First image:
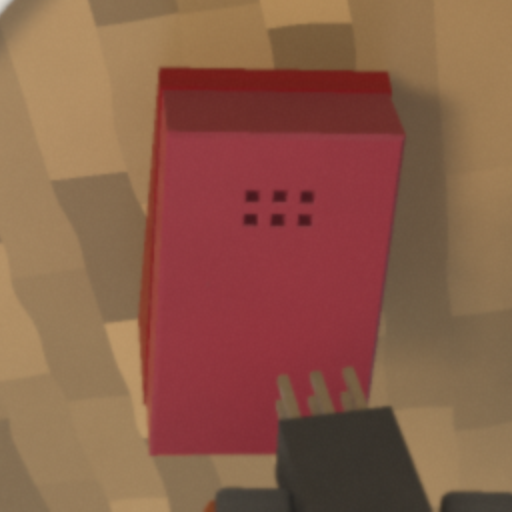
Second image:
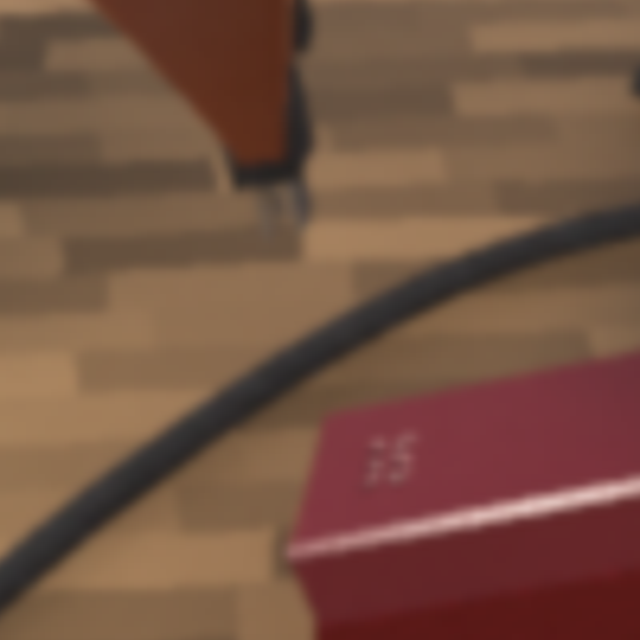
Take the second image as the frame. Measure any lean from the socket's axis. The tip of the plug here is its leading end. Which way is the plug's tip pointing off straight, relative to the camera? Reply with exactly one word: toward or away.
toward
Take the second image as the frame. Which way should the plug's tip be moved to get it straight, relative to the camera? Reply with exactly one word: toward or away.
away
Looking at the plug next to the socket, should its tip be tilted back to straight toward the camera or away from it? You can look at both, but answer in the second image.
Its tip should be tilted back away from the camera.
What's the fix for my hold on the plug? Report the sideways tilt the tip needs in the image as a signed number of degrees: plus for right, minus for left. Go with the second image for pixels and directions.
7.2°
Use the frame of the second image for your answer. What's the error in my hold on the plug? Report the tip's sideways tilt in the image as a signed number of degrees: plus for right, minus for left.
-7.2°
